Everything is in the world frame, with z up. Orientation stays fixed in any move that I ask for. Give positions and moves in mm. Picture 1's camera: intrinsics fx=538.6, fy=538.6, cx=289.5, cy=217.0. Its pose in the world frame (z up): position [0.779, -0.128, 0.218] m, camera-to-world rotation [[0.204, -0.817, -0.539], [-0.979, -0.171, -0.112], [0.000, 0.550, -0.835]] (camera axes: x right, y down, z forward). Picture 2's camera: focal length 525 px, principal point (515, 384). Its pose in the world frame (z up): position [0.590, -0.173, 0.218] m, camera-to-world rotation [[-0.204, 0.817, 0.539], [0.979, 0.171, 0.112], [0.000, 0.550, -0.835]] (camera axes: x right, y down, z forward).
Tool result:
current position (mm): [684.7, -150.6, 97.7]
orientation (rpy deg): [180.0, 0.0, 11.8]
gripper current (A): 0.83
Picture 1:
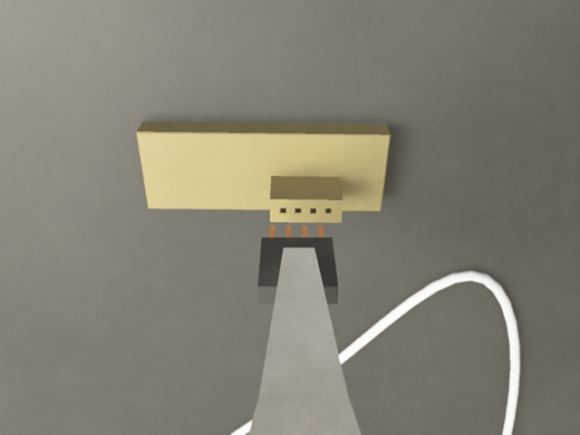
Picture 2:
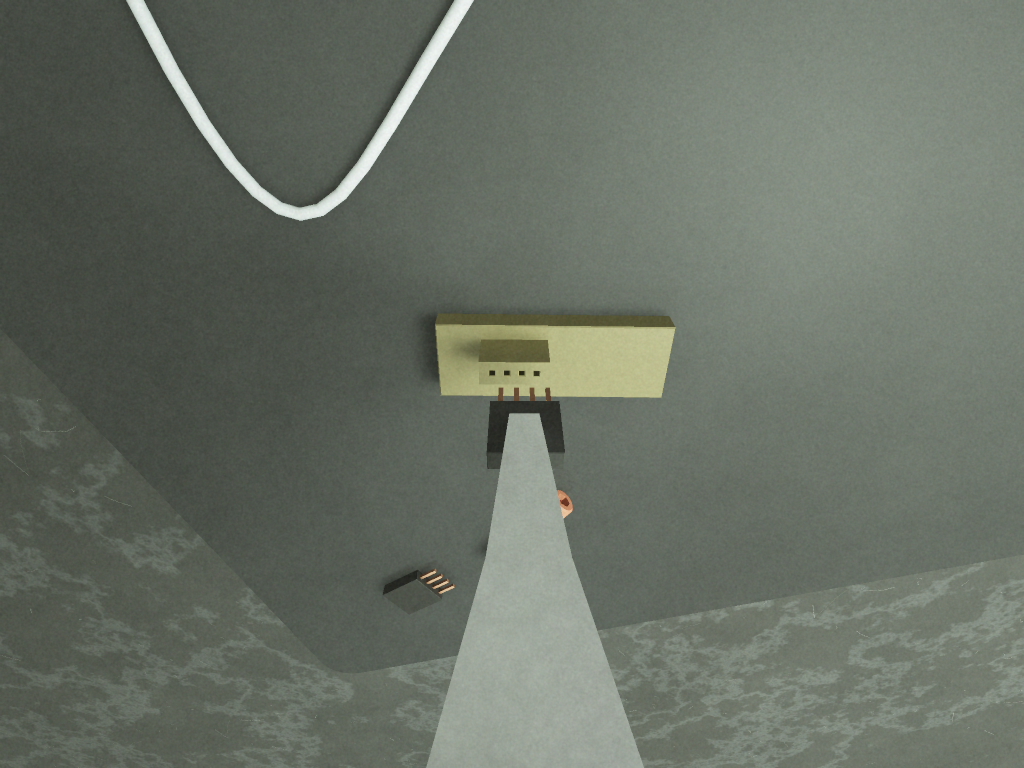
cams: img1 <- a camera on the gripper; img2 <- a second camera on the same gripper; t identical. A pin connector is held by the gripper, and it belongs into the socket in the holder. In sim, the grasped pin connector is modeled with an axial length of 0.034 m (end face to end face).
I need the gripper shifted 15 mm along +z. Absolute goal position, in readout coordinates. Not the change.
[684.7, -150.6, 112.7]
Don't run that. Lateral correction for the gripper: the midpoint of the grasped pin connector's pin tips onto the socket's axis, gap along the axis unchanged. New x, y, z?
[685.3, -153.9, 97.7]
